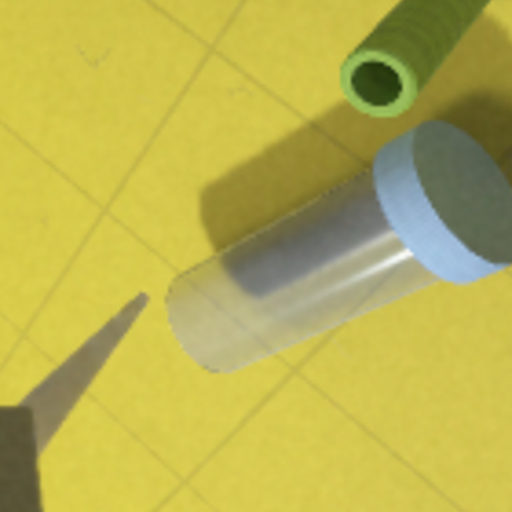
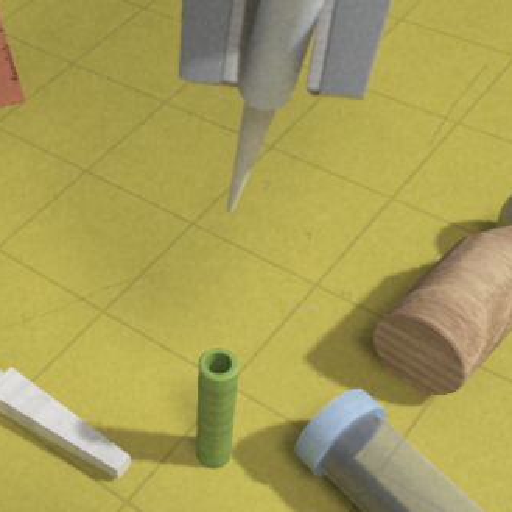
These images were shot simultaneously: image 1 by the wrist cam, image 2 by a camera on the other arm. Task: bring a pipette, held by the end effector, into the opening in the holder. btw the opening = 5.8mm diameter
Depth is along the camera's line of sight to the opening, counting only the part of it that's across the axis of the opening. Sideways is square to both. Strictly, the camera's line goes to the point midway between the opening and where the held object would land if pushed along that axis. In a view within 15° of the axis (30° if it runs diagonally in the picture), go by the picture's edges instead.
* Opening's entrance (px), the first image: (376, 83)
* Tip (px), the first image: (144, 296)
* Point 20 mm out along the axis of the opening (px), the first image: (312, 158)
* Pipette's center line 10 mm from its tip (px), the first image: (77, 372)
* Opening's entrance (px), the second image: (218, 363)
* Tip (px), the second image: (229, 210)
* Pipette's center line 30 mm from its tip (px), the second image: (272, 66)
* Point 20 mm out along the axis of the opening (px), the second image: (222, 303)
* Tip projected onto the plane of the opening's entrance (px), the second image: (219, 378)
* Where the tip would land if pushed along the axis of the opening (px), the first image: (341, 80)
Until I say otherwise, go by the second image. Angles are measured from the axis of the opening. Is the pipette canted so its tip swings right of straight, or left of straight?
Left
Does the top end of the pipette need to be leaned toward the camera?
No
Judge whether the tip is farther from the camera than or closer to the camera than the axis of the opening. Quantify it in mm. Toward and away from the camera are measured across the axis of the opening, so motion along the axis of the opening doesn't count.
Closer, 4.0 mm
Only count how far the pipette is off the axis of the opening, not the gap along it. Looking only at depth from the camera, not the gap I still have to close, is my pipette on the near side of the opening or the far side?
It's on the near side.
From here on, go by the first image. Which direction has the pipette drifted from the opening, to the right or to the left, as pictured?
It has drifted to the left.
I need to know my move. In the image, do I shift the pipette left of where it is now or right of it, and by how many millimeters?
Right of it, 3.1 mm
